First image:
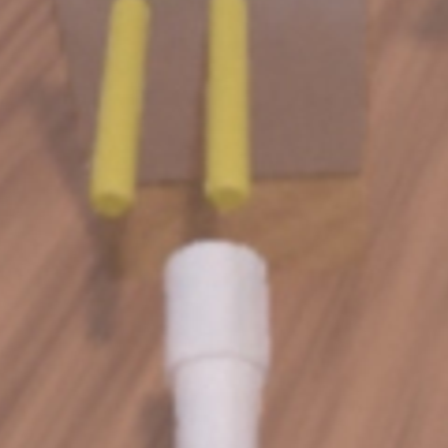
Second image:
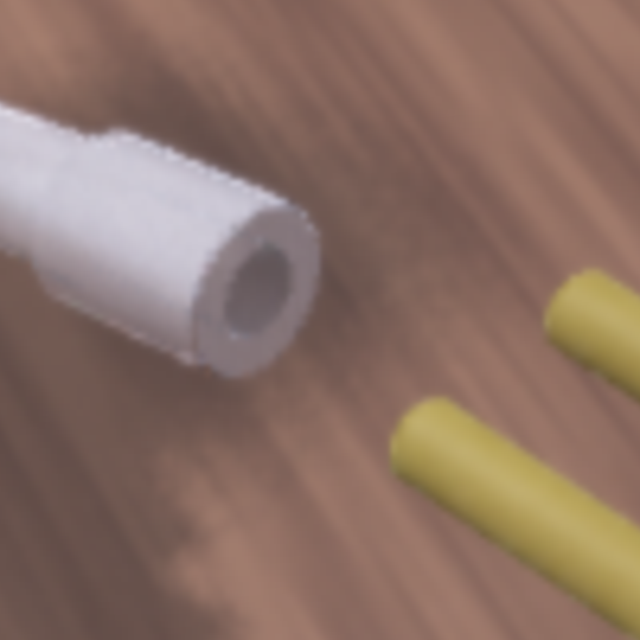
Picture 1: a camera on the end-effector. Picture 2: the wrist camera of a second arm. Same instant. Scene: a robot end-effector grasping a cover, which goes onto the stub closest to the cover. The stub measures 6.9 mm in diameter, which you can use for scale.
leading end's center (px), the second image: (258, 292)

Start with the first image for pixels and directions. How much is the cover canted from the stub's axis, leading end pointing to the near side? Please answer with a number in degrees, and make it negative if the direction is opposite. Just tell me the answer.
13

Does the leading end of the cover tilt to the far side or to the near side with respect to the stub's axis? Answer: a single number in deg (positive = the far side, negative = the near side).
-13
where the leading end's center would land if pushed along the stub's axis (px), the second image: (426, 405)
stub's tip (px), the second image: (410, 430)
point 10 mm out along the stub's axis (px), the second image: (309, 362)
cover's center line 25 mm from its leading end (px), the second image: (34, 189)

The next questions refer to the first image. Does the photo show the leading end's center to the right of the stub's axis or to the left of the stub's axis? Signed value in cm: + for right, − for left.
-0.18
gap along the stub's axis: 1.68 cm
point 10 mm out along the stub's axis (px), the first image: (227, 243)
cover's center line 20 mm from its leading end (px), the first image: (217, 392)
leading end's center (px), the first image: (215, 268)
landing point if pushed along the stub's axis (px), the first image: (216, 192)
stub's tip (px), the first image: (227, 198)
